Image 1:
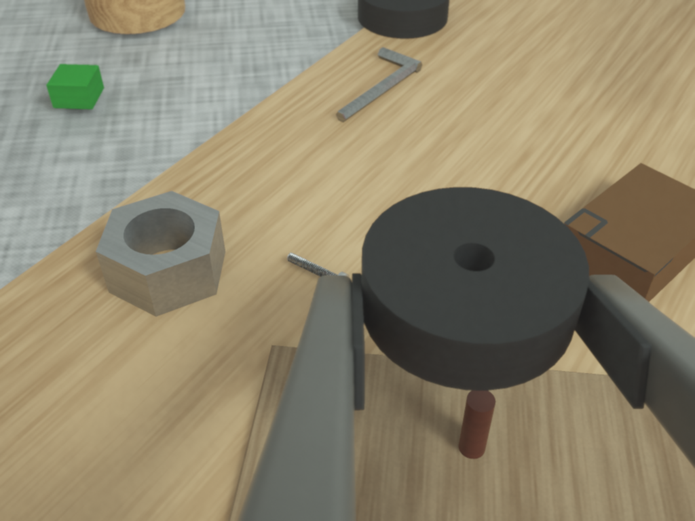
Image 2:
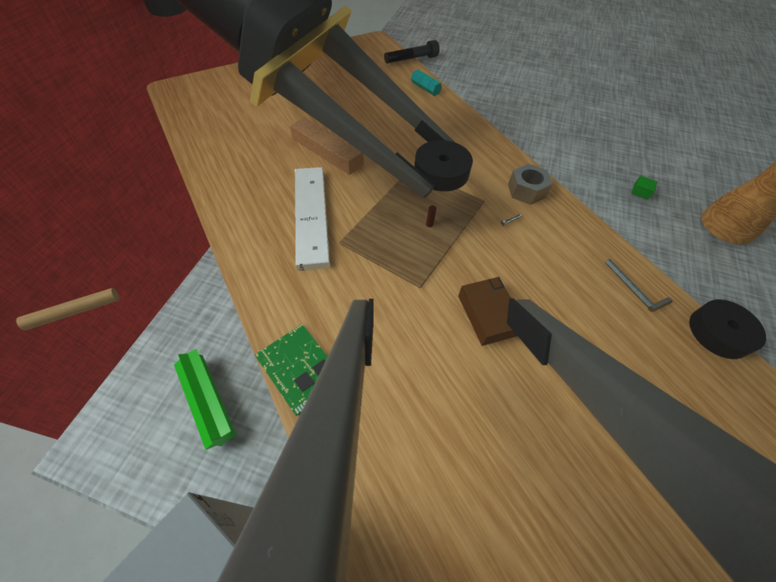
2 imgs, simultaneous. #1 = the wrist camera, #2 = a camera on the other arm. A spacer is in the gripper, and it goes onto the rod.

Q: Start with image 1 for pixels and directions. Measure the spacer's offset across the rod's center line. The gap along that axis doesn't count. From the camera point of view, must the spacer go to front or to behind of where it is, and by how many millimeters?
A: To behind, 1.7 mm
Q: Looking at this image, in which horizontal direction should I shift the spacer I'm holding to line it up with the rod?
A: To the right.
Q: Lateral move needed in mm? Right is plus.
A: 6.4 mm
